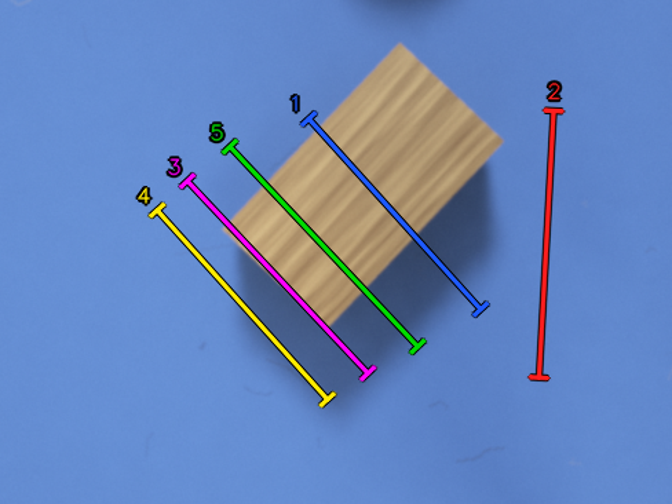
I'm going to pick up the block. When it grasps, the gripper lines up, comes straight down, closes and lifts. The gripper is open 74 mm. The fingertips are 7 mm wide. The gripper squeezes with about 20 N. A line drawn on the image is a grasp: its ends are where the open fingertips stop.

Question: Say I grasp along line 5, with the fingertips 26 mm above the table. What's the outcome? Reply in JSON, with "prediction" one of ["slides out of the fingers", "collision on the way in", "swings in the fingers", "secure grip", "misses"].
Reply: {"prediction": "secure grip"}
